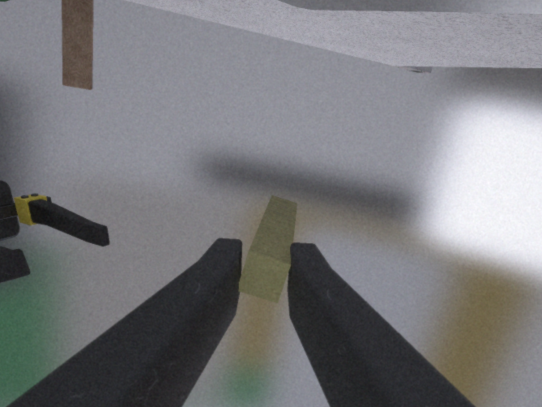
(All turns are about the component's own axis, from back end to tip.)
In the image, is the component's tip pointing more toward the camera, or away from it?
Away

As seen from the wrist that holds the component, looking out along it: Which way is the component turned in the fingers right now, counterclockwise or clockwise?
Clockwise

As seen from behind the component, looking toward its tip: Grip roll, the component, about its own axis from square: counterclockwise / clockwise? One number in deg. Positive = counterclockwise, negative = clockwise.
-14
